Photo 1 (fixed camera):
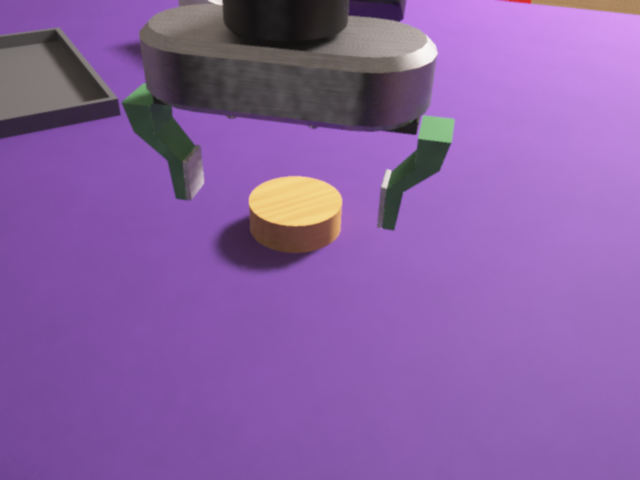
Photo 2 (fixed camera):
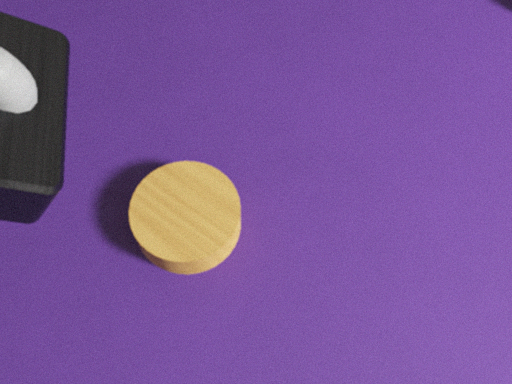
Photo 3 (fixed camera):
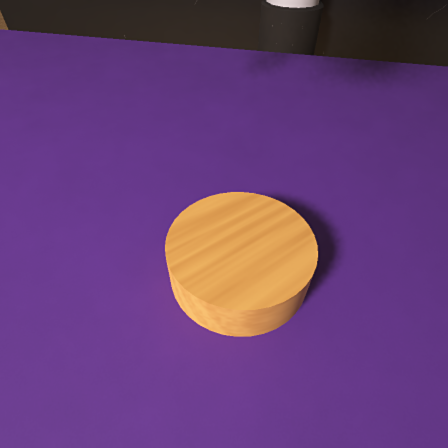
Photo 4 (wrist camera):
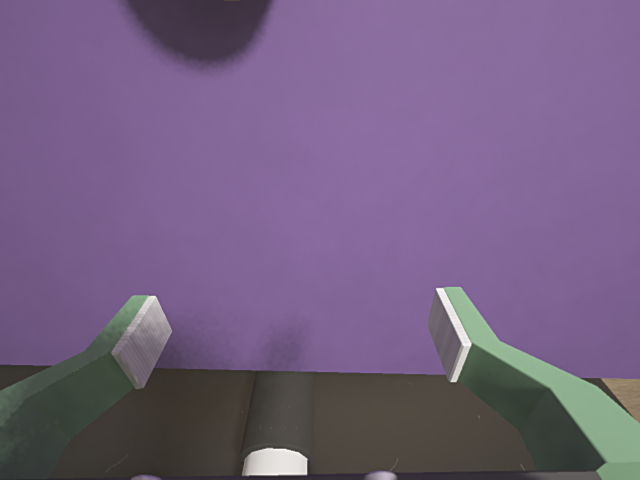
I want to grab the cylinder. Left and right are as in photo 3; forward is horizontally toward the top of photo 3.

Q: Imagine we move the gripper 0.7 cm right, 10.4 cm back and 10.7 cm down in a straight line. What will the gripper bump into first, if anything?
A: The table
